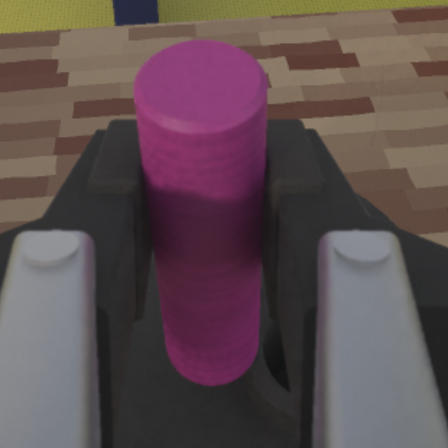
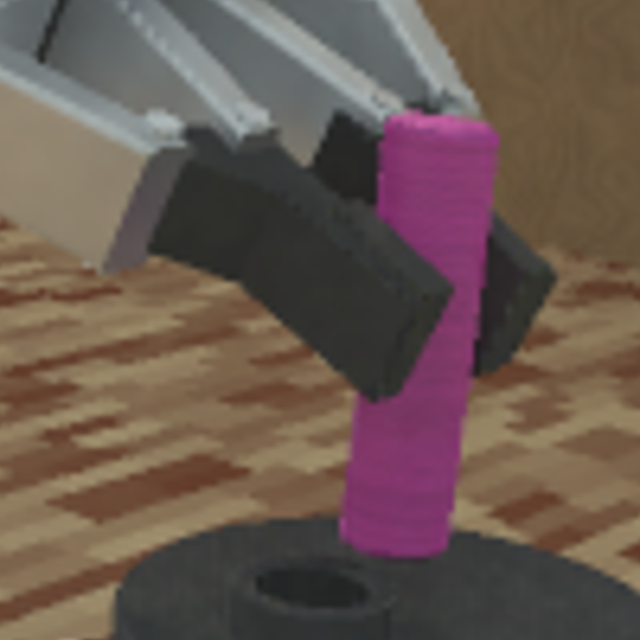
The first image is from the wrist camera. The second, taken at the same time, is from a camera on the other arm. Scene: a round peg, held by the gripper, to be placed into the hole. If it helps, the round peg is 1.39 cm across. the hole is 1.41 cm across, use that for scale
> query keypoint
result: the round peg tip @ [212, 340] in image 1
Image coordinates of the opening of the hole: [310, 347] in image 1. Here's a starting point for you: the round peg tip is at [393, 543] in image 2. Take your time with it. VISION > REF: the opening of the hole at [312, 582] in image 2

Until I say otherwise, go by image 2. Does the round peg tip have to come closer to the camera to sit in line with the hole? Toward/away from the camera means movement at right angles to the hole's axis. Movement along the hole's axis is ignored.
yes
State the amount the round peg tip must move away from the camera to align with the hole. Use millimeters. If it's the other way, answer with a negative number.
-12
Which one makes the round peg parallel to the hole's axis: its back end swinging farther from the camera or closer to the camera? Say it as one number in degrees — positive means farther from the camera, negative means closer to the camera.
-1
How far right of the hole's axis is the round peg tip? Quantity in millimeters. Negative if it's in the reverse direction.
9
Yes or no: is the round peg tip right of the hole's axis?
yes
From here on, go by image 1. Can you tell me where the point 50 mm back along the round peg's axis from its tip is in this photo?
[201, 102]
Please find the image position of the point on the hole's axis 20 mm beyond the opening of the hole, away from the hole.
[322, 271]
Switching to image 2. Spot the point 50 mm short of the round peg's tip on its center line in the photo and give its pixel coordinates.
[439, 151]
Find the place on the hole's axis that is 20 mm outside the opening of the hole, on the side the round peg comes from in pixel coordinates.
[330, 426]
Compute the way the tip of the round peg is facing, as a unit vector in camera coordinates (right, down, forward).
[-0.05, 0.94, 0.35]
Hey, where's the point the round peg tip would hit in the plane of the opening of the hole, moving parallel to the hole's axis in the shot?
[391, 558]
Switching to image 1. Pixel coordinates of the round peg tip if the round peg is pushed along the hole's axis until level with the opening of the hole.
[212, 347]
